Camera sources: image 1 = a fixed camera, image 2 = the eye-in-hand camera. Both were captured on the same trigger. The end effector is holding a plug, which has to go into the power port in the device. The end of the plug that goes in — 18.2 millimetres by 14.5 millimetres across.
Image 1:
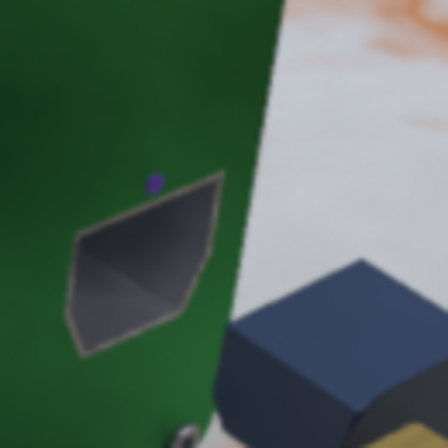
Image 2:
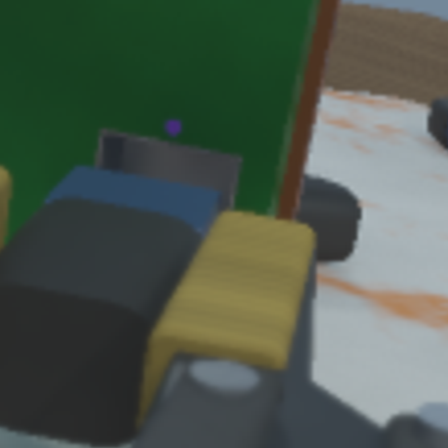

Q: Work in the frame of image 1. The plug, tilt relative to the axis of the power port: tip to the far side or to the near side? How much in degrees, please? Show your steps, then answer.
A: Tip at x=279, y=348
10 mm back along its center line: x=359, y=401
If it were straight, that would be at x=359, y=398
The difference has a component of 2.3 px to the far side
At about 5.28 px/mm, that's 2.3 / 5.28 = 0.4 mm
Its back end leans asin(0.4 / 10) = 2° that way, so its tip points to the near side
Answer: 2° to the near side

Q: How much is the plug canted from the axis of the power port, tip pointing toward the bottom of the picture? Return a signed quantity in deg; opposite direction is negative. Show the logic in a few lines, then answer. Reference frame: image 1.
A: Tip at x=279, y=348
10 mm back along its center line: x=359, y=401
If it were straight, that would be at x=359, y=398
The difference has a component of 3.0 px toward the bottom of the picture
At about 10.8 px/mm, that's 3.0 / 10.8 = 0.3 mm
Its back end leans asin(0.3 / 10) = 2° that way, so its tip points toward the top of the picture
Answer: -2
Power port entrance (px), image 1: x=140, y=270
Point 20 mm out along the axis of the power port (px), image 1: x=288, y=362
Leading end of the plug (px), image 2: x=141, y=233
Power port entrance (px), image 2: x=161, y=199
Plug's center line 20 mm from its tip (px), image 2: x=106, y=289
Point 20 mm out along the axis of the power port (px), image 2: x=131, y=237
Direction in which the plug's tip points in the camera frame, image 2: [-0.03, -0.38, 0.92]
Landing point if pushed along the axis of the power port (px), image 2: x=167, y=199
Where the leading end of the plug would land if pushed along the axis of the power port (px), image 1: x=146, y=265

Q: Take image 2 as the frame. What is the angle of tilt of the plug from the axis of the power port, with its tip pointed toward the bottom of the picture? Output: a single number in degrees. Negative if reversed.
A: -3

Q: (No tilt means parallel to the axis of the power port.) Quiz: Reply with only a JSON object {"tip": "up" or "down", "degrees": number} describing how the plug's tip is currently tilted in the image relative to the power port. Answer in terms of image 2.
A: {"tip": "up", "degrees": 3}
